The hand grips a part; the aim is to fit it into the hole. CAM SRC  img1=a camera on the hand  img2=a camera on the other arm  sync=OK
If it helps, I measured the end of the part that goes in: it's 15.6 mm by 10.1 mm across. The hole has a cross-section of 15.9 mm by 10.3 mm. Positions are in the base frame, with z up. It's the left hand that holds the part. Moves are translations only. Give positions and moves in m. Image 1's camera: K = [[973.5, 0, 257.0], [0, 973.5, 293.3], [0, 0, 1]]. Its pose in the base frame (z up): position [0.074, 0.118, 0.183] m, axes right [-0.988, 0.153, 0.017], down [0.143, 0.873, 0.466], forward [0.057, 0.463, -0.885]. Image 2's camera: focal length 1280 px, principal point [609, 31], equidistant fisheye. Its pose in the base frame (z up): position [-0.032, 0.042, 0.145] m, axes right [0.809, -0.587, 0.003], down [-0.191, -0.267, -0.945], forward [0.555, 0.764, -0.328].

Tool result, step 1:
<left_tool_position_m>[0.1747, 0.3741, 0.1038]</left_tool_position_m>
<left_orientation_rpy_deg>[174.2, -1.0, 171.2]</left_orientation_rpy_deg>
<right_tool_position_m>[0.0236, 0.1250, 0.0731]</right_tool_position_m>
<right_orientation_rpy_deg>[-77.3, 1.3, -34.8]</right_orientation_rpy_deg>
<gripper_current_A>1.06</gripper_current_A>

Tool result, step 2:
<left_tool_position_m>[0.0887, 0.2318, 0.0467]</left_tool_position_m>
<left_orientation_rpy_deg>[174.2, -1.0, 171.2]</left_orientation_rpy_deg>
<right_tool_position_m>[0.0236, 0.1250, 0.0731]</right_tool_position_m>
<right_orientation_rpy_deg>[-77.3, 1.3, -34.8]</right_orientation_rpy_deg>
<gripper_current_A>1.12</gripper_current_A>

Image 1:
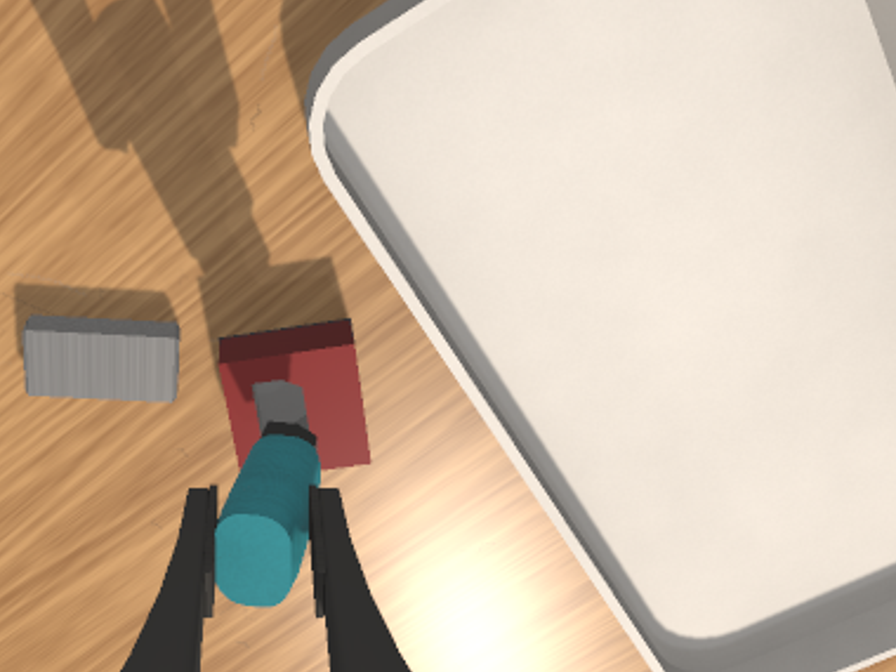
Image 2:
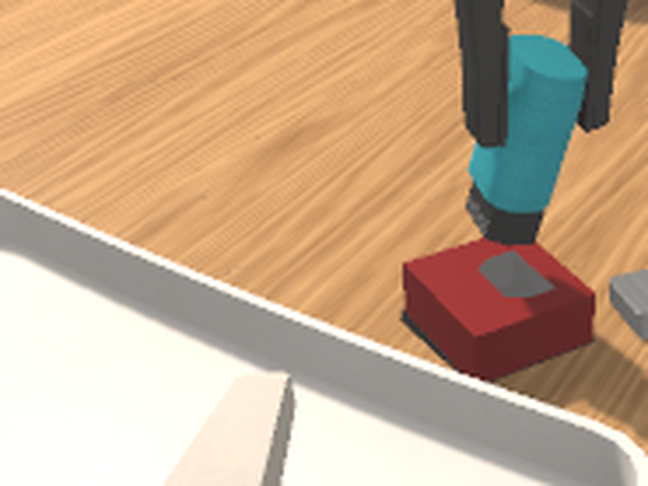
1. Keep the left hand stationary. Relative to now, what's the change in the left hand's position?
[0.0000, 0.0000, 0.0000]

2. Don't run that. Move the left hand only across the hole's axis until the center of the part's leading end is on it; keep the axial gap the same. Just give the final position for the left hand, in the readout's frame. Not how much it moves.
[0.0899, 0.2273, 0.0462]
